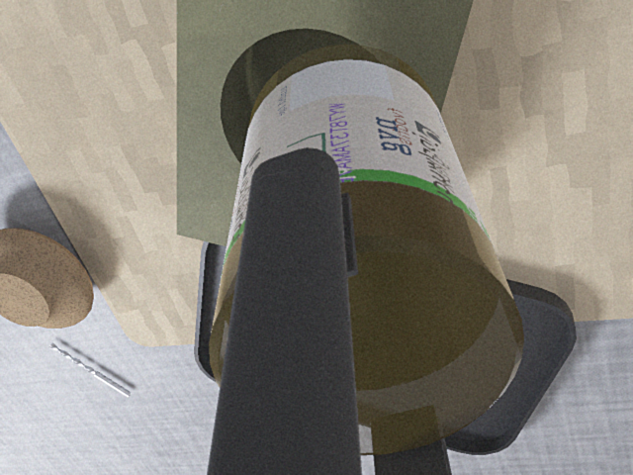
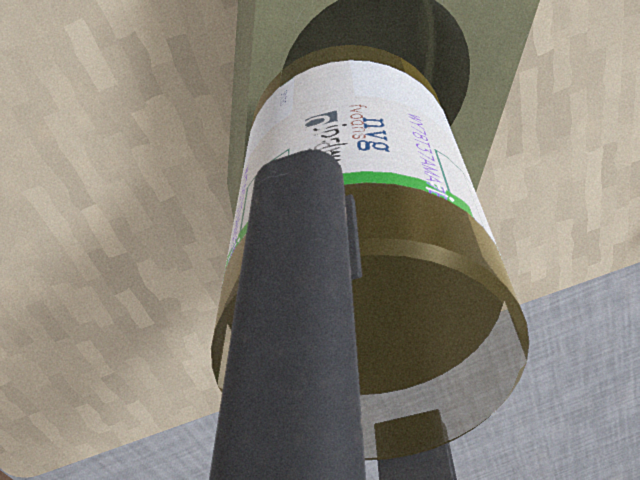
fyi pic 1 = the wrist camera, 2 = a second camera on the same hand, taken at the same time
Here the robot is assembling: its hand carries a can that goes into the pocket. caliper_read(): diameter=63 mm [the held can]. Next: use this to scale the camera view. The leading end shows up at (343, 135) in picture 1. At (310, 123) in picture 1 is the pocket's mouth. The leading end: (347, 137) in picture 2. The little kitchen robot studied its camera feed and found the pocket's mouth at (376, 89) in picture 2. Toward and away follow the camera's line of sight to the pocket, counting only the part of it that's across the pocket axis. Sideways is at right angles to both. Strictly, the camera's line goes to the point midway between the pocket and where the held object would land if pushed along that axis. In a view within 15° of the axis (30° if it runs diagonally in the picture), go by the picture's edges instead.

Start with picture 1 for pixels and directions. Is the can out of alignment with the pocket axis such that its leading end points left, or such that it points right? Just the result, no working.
left
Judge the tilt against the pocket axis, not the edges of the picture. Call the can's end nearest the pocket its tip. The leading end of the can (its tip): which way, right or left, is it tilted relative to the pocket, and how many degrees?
Left, 11°
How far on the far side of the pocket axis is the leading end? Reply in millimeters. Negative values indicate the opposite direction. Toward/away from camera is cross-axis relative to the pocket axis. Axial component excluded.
-11.5
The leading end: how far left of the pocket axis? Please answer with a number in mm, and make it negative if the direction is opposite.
-12.5
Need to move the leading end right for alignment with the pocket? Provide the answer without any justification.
no
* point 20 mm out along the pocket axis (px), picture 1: (298, 148)
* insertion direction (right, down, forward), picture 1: [0.20, -0.57, 0.80]
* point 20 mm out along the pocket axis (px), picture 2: (393, 113)
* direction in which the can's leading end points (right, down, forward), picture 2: [0.00, -0.59, 0.81]
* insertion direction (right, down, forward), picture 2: [-0.20, -0.58, 0.79]
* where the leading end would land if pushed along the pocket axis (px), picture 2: (333, 110)
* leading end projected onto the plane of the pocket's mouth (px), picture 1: (352, 110)
